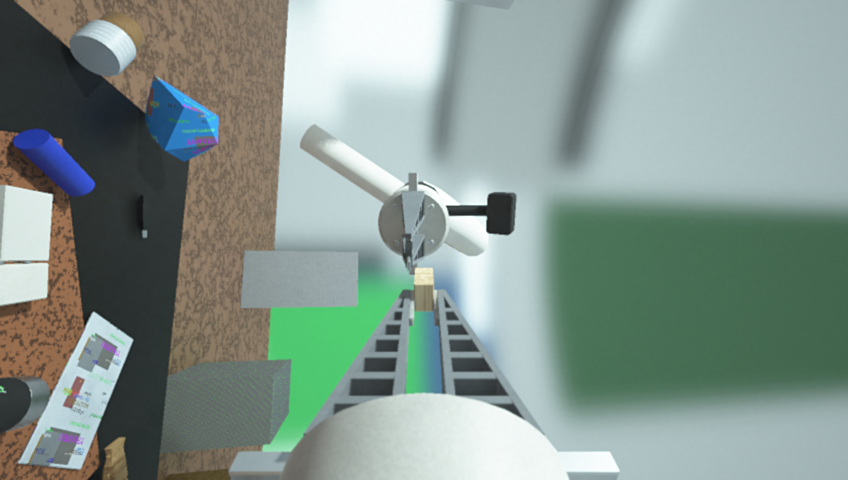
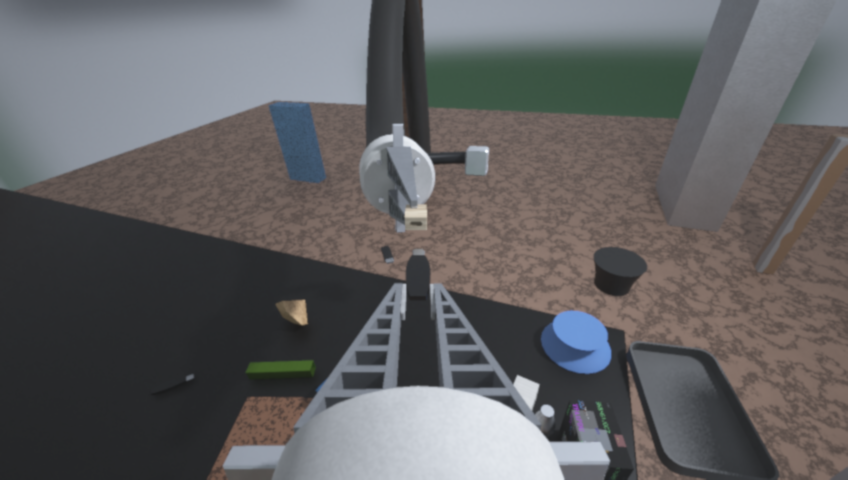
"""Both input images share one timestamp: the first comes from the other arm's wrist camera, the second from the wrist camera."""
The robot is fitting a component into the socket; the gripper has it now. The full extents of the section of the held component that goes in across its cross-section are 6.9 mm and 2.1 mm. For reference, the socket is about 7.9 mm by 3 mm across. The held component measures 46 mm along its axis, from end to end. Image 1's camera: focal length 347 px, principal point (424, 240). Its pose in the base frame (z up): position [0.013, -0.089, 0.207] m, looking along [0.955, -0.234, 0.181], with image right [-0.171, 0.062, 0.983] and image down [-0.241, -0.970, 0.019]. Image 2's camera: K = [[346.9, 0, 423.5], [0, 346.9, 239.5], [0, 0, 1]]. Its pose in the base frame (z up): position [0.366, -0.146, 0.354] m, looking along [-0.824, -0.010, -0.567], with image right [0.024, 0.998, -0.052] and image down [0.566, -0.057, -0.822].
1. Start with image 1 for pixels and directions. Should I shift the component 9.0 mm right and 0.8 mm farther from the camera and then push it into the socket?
Not yet. Swing the component's back end 2° right, pivoting on its tip. Then make that move, and guide it straight in.
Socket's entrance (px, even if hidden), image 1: (424, 280)
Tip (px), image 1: (408, 266)
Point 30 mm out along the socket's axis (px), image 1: (424, 263)
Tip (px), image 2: (418, 250)
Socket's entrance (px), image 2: (416, 223)
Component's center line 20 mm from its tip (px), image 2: (418, 268)
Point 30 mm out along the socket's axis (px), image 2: (415, 244)
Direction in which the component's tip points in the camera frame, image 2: [-0.01, -0.45, 0.89]
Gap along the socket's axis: 19.2 mm
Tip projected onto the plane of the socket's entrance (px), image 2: (418, 236)
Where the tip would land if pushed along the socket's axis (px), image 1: (407, 277)
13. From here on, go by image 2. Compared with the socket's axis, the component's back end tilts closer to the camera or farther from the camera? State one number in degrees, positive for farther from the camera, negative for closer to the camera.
2
